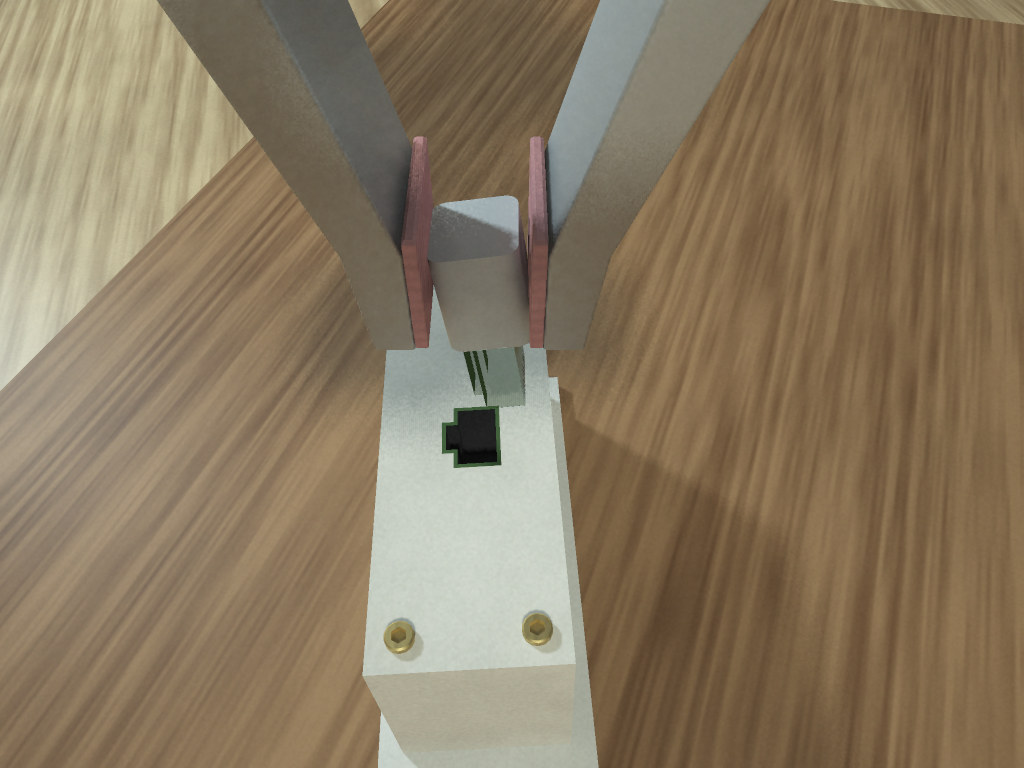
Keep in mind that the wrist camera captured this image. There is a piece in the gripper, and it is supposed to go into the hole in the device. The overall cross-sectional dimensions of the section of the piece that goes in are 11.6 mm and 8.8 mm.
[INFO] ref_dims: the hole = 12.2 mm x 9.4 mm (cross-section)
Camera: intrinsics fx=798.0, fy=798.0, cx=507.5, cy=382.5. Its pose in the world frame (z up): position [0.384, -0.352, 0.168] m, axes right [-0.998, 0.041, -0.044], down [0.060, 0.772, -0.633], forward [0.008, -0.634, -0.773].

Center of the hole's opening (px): [476, 436]
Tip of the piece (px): [506, 382]
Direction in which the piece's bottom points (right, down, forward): [0.14, 0.67, 0.72]
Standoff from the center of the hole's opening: 14.4 mm
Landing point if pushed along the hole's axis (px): [509, 431]
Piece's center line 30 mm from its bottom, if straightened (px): [497, 251]
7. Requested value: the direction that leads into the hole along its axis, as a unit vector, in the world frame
[0.00, 0.00, -1.00]
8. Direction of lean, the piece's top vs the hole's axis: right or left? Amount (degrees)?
Left, 5°
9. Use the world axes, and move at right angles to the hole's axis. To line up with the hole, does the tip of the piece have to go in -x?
No
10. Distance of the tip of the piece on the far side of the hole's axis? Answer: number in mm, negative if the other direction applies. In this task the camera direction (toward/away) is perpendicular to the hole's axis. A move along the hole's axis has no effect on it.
+0.3
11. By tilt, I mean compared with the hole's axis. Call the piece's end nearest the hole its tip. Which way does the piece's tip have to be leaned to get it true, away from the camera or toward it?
Away
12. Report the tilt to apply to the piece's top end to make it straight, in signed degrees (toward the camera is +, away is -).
+4°
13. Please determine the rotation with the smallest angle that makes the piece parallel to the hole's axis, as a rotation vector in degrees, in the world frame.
[-4, -6, 0]
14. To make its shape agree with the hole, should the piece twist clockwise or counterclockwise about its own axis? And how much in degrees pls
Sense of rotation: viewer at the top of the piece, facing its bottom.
Counterclockwise, 2°
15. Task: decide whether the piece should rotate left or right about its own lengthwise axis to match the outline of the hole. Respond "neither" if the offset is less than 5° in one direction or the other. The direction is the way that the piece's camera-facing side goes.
neither
